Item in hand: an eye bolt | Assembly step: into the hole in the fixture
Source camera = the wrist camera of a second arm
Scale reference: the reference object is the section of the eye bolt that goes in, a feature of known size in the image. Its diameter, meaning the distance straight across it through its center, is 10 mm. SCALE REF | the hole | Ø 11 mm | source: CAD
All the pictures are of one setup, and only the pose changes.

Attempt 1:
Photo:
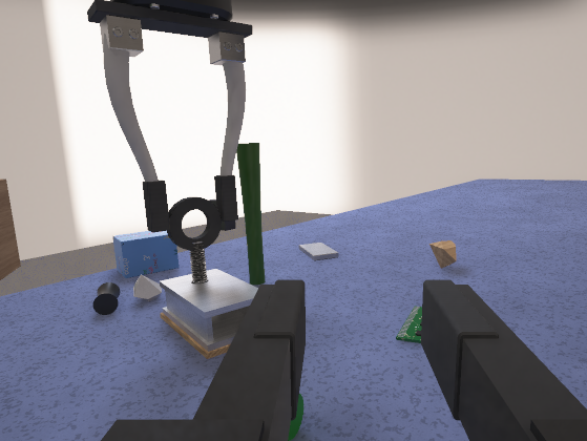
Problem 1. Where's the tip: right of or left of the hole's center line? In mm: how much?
0.0 mm
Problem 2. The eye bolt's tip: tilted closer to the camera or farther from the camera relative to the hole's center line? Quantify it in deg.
0°
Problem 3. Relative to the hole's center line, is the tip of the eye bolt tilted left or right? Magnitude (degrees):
0°

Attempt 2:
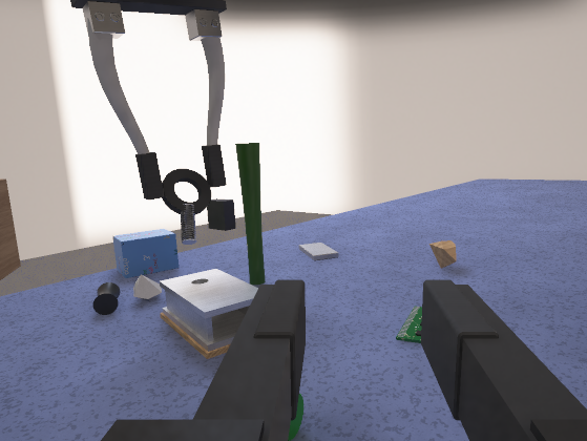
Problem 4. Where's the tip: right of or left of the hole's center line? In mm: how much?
4.6 mm left
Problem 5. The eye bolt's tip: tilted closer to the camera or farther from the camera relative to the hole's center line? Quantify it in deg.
32° closer
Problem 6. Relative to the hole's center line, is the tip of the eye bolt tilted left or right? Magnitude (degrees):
2° left

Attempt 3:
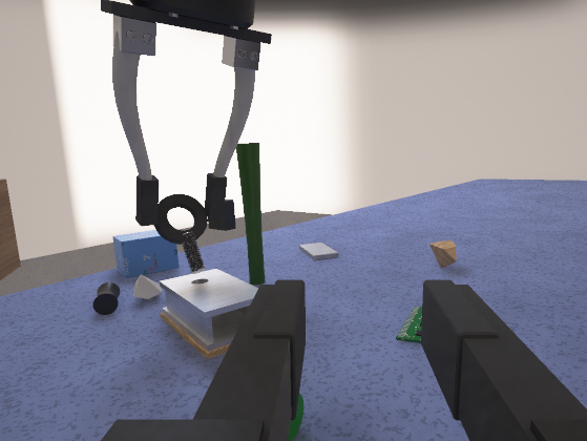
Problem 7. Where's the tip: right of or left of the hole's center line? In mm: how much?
0.1 mm right
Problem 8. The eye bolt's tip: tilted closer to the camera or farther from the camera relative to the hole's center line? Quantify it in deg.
25° closer
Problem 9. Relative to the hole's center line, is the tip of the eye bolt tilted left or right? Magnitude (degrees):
13° right

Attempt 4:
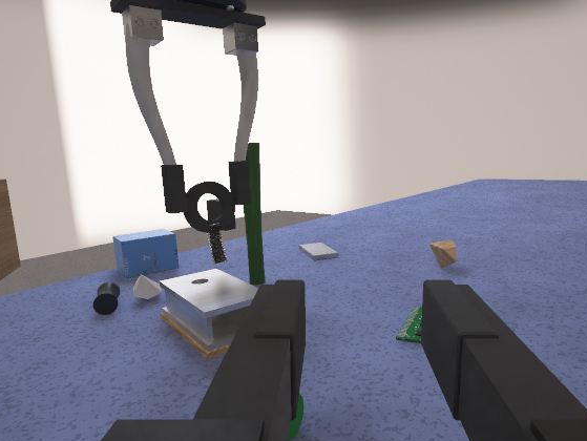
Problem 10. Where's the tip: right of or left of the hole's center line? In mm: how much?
14.0 mm right
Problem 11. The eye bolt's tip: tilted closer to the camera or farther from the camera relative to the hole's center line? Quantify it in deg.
8° closer
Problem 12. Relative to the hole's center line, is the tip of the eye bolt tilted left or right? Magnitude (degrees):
5° right

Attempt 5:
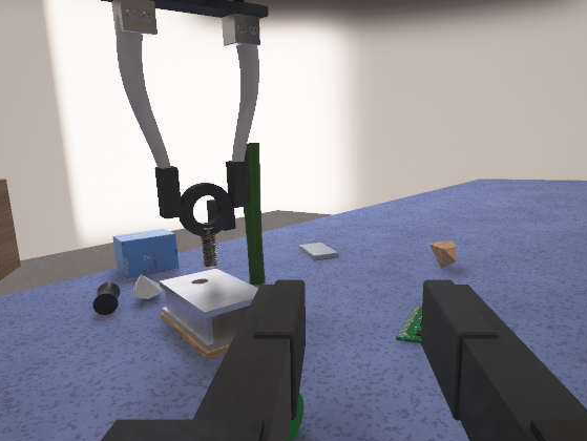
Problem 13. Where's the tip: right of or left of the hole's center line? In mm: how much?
7.5 mm right
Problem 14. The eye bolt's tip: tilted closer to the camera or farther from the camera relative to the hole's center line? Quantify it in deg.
5° farther
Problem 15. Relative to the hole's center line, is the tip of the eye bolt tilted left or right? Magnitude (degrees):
0°

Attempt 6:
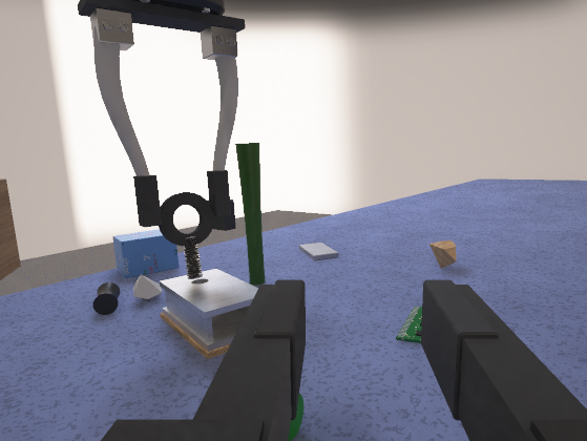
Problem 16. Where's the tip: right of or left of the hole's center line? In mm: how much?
2.7 mm left
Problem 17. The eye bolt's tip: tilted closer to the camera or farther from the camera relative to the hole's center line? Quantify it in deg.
7° closer
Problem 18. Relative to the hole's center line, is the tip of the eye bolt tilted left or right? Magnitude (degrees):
3° right

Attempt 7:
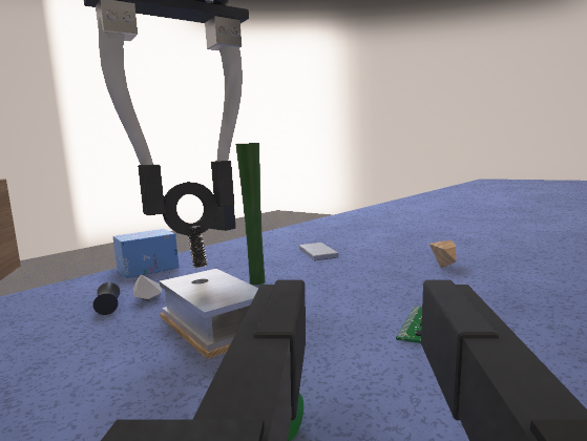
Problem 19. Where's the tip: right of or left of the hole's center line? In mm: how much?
1.2 mm right
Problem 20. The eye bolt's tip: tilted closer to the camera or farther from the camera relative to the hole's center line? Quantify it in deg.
7° closer
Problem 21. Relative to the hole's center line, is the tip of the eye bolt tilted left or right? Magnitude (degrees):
4° right

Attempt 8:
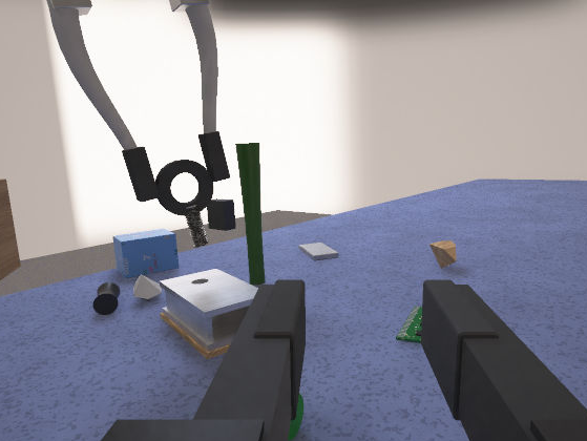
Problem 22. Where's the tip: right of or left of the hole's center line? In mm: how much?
2.9 mm right
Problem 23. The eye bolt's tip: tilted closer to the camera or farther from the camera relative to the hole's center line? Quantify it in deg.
4° farther
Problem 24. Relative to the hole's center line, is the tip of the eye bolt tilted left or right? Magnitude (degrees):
10° right
